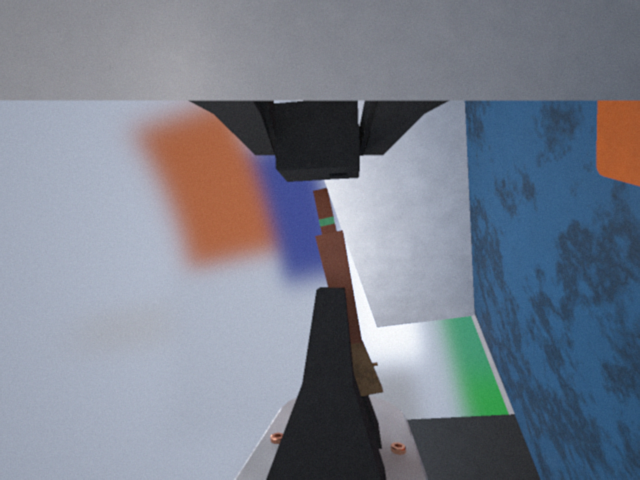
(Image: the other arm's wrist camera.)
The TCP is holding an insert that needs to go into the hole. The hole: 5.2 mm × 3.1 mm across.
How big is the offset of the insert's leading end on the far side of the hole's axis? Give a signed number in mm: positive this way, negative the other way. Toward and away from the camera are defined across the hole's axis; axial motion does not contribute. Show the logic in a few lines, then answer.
Tip at (320, 190), hole at (338, 174)
Gap along the axis ≈ 2.1 mm
Pushed straight in, it lands at (320, 183)
Its miss has a component of 8.7 px away from the camera
Scale that way ≈ 0.89 px/mm
Offset = 8.7 / 0.89 = 9.8 mm
Final answer: 9.8
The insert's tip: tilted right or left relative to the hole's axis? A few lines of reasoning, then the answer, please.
Tip at (320, 190)
50 mm back along its center line: (354, 349)
If it were straight, that would be at (324, 348)
The difference has a component of 29.7 px right
At about 3.3 px/mm, that's 29.7 / 3.3 = 9.0 mm
Its rear end leans asin(9.0 / 50) = 10° that way, so its tip points left
Final answer: left
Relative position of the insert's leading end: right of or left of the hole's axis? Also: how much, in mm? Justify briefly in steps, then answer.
Tip at (320, 190), hole at (338, 174)
Gap along the axis ≈ 2.1 mm
Pushed straight in, it lands at (320, 183)
Its miss has a component of 18.2 px left
Scale that way ≈ 3.25 px/mm
Offset = 18.2 / 3.25 = 5.6 mm
Final answer: 5.6 mm left
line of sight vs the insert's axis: 71 deg
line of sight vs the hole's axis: 74 deg
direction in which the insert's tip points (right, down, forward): [-0.20, -0.96, 0.18]
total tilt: 12 deg
